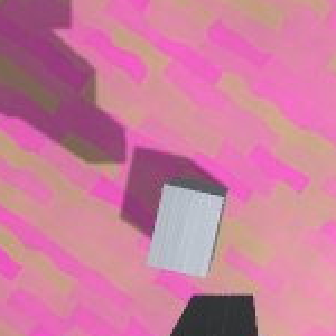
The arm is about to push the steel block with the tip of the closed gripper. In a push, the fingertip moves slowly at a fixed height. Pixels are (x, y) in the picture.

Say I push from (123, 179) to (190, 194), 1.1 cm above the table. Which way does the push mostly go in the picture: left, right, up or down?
right

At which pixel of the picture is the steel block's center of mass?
(190, 223)

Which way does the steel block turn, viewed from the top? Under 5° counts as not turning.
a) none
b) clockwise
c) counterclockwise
b
